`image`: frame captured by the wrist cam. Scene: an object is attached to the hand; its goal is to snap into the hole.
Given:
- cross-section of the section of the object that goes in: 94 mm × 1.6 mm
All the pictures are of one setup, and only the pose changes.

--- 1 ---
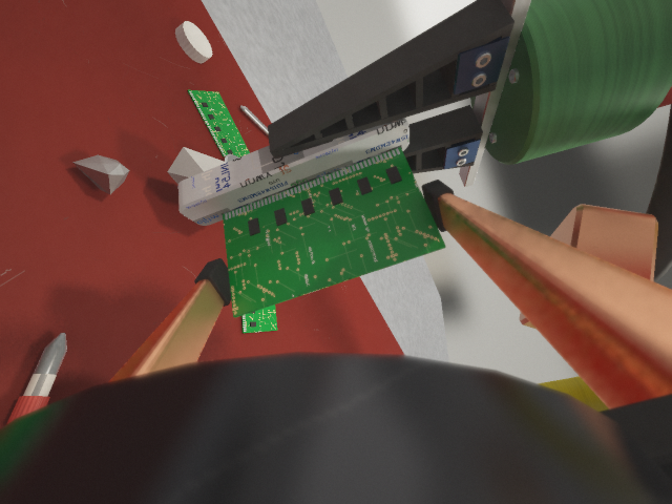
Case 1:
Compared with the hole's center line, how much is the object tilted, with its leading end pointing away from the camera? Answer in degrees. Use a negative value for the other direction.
0.0
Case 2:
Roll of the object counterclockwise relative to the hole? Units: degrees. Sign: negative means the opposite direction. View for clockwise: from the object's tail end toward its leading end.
0.0
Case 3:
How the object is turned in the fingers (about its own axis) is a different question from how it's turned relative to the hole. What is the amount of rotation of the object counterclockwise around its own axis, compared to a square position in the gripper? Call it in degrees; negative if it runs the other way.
0.0
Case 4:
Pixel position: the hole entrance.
(308, 182)
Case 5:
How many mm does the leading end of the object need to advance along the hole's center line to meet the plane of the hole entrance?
0.2 mm

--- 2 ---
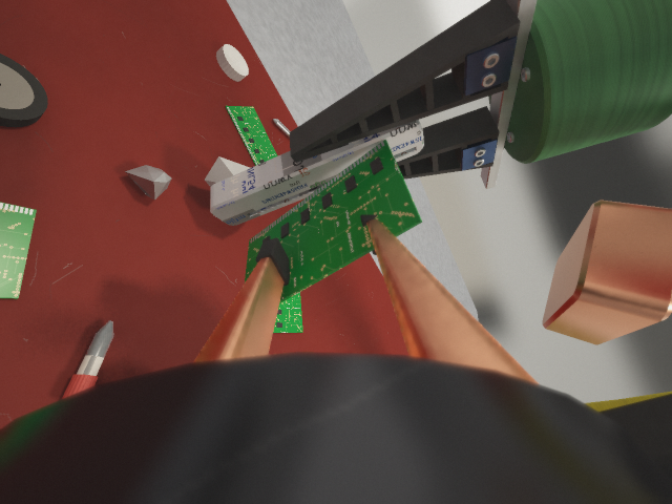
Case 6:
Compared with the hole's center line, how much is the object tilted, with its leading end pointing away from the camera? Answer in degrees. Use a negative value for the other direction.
+13.3
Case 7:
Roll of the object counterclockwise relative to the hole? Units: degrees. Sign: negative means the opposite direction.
+16.4
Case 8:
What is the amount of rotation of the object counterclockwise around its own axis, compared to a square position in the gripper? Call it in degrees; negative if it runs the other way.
+20.3
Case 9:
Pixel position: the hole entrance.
(326, 184)
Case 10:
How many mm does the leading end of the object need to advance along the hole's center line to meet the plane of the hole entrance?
3.7 mm

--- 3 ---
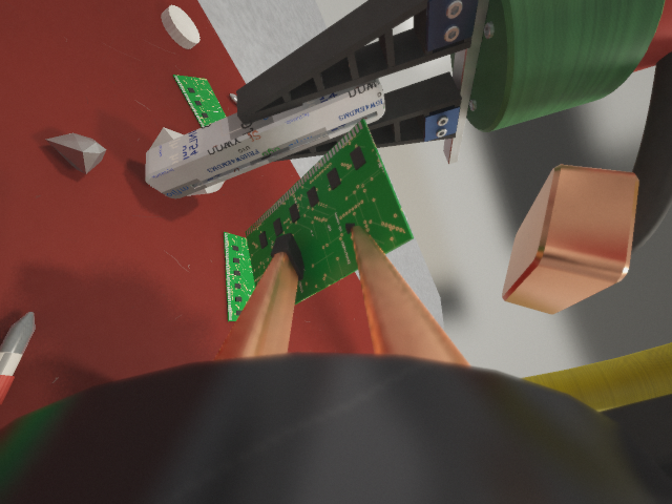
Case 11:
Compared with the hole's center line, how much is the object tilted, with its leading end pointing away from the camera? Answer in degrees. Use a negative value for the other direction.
-3.0
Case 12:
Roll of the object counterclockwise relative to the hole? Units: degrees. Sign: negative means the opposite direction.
+31.6
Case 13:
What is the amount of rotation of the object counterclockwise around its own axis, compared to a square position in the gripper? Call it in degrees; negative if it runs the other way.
+31.6
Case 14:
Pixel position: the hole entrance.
(281, 151)
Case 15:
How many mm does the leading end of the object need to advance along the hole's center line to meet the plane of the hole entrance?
12.6 mm

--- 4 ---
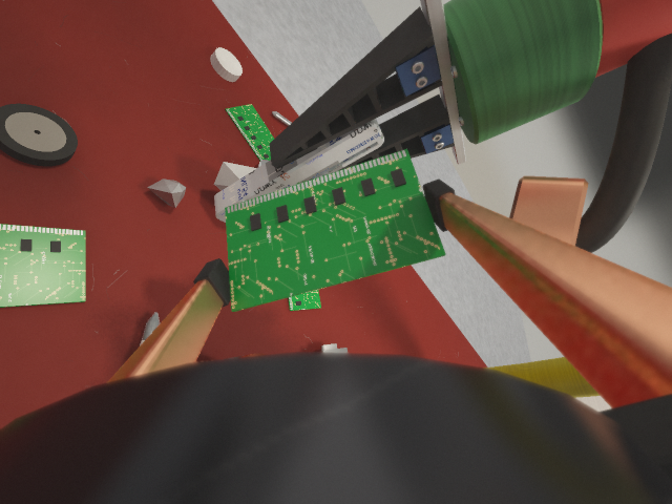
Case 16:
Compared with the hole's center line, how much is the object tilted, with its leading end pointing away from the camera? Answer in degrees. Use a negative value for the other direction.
-2.3
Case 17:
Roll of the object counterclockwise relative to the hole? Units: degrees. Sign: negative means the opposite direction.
-13.1
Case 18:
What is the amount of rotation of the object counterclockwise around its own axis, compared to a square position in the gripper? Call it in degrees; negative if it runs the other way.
+0.1
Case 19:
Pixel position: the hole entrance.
(307, 183)
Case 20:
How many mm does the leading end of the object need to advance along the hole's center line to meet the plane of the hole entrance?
21.7 mm

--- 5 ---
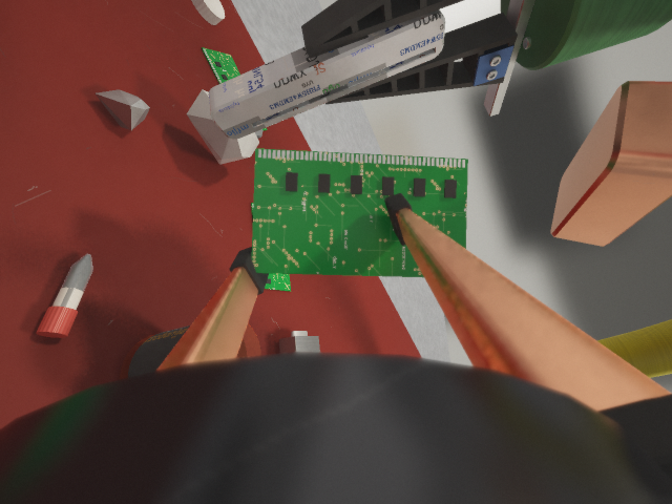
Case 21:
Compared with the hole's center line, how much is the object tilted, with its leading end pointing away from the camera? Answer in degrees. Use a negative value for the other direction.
-19.2
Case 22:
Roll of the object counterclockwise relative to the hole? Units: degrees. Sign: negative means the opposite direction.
-14.6
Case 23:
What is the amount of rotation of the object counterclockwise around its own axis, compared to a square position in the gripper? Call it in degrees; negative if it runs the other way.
-10.8
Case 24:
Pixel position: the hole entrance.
(340, 89)
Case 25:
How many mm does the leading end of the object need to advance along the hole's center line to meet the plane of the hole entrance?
39.5 mm

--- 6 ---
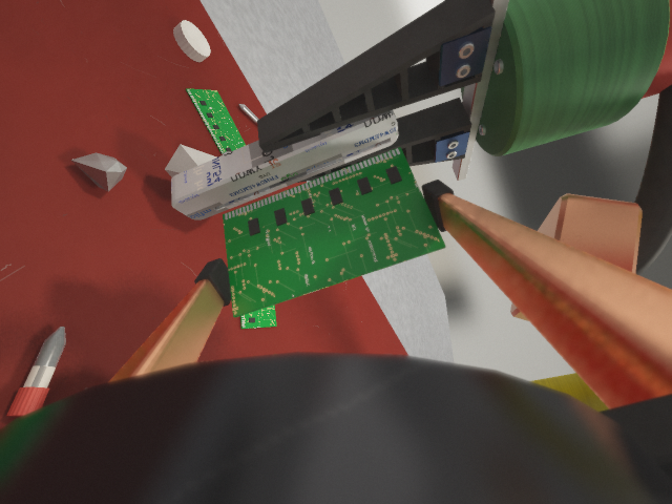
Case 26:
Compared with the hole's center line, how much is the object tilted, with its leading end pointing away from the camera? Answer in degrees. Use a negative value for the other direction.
0.0
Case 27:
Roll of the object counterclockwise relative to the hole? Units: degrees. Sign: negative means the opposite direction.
-0.9
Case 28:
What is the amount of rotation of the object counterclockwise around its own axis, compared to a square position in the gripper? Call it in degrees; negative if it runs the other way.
0.0
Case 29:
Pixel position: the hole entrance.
(298, 176)
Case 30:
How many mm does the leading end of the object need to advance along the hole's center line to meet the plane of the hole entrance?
5.0 mm

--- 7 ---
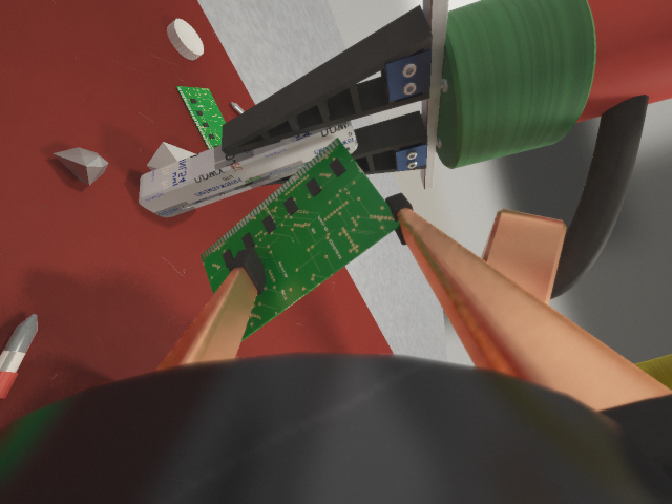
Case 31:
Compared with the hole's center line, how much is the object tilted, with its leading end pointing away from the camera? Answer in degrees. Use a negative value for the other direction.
+6.1
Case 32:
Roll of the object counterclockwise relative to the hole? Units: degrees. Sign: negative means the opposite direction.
+13.0
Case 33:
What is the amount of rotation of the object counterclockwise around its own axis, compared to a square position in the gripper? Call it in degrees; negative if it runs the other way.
+13.0
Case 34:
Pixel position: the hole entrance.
(262, 179)
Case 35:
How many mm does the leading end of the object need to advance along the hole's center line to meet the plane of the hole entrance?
13.2 mm

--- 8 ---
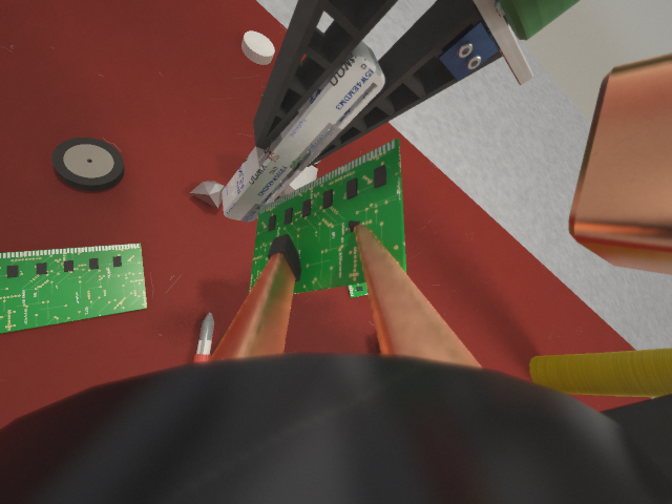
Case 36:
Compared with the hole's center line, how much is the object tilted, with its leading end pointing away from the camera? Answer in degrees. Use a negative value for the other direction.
-5.2
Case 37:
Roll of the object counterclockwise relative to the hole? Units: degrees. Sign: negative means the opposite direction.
-3.9
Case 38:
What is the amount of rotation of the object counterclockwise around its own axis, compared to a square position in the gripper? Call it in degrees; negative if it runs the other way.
+29.5
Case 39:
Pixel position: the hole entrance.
(304, 159)
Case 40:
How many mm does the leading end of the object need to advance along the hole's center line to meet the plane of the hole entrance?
12.4 mm
